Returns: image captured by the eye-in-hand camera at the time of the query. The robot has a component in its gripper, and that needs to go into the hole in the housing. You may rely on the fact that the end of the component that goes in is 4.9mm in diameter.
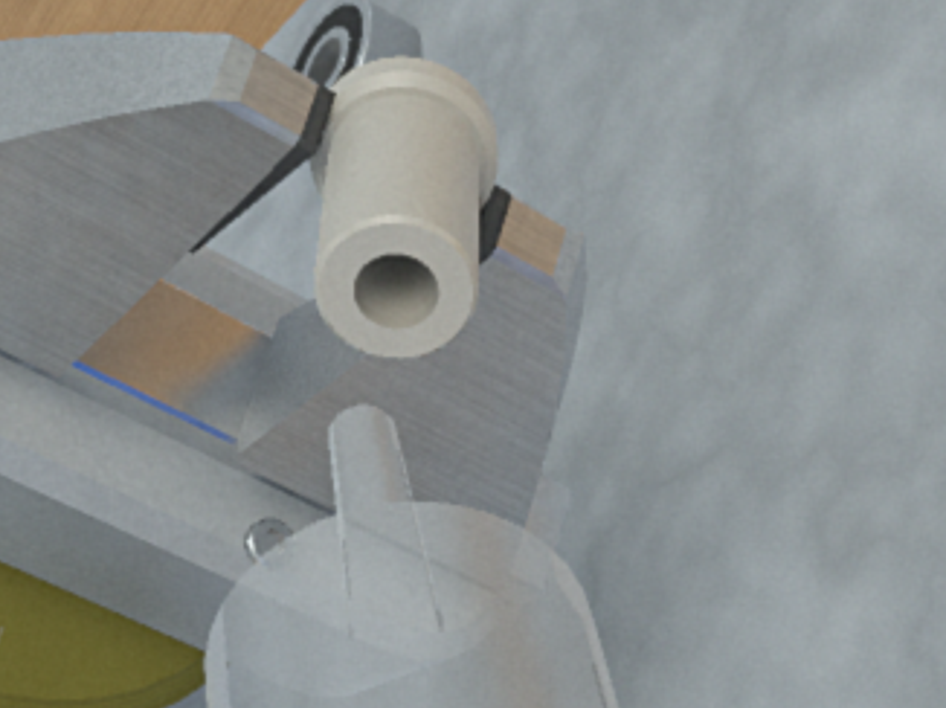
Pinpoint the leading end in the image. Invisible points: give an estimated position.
(362, 433)
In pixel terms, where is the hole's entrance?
(396, 291)
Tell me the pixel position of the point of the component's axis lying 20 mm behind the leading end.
(398, 642)
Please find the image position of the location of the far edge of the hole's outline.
(393, 328)
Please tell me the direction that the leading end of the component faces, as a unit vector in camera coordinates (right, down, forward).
[-0.17, -0.61, 0.78]
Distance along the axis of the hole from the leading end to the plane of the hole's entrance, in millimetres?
30.2 mm
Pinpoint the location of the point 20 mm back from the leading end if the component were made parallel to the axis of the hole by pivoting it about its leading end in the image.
(346, 644)
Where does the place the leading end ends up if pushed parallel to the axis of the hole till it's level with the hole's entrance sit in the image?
(380, 193)
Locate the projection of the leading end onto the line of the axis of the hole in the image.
(381, 540)
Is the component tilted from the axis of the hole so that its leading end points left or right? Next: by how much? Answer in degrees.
Left, 8 degrees
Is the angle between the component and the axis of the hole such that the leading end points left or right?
Left
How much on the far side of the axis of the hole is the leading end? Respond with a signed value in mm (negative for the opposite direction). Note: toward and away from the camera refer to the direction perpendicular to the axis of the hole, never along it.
-7.5
